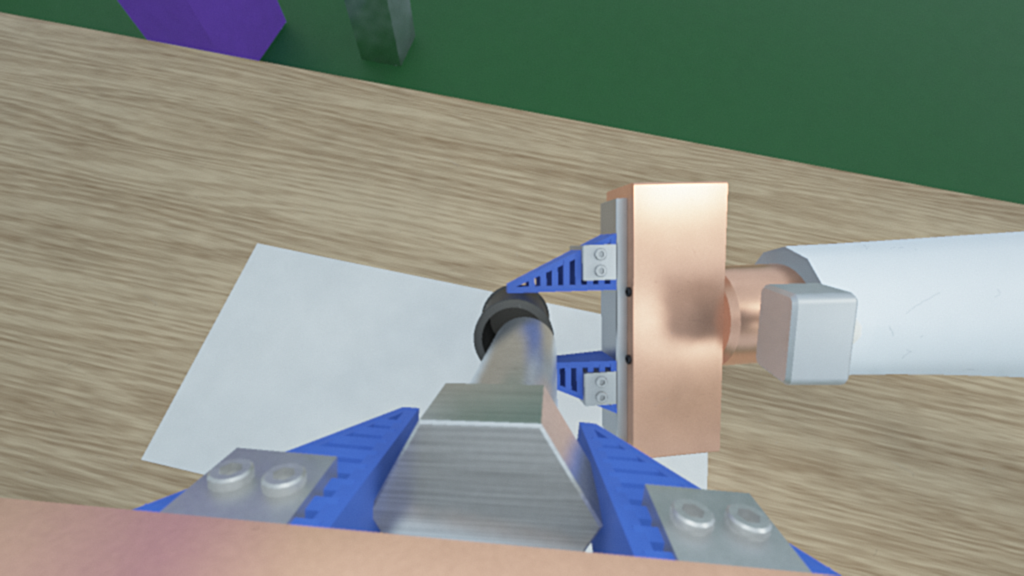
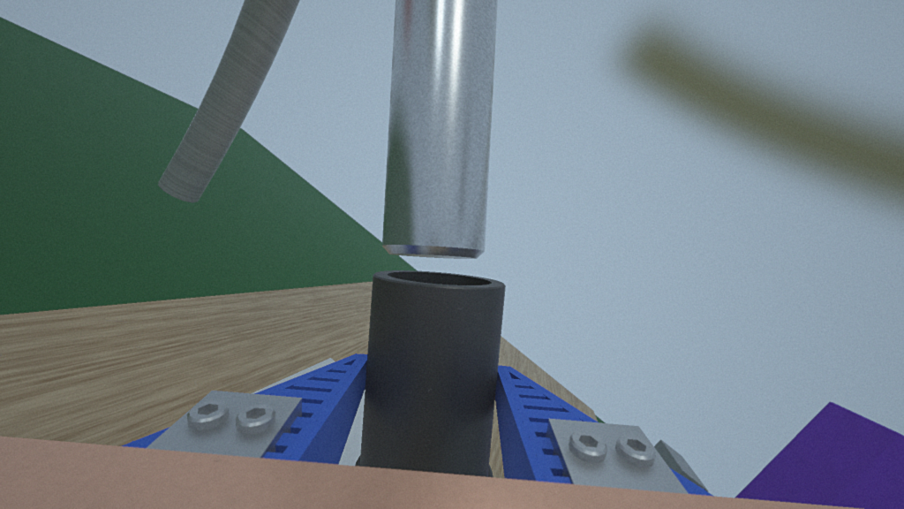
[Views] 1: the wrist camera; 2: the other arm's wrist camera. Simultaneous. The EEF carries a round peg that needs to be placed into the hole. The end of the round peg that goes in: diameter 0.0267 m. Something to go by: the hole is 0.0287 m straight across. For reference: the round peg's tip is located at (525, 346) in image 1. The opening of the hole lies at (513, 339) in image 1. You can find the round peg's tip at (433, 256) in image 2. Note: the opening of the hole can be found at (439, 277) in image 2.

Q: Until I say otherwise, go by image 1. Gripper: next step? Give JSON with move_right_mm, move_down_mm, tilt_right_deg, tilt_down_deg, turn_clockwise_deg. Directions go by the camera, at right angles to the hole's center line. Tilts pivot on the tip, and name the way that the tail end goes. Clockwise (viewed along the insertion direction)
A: {"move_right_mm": -5.1, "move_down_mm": -1.8, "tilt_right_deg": 4, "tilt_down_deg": -2, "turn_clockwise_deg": 0}

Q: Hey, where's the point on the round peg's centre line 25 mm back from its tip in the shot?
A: (520, 364)

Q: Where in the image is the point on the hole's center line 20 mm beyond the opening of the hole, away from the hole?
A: (512, 350)

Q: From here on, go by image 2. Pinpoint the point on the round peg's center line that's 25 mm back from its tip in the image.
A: (438, 161)

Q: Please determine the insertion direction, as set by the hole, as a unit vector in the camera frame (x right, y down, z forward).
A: [-0.08, 0.99, 0.07]

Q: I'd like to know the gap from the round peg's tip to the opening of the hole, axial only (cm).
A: 0.60

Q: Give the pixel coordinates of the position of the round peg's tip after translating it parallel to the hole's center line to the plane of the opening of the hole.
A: (431, 279)

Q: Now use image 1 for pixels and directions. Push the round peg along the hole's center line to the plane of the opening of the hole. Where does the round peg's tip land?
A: (525, 343)
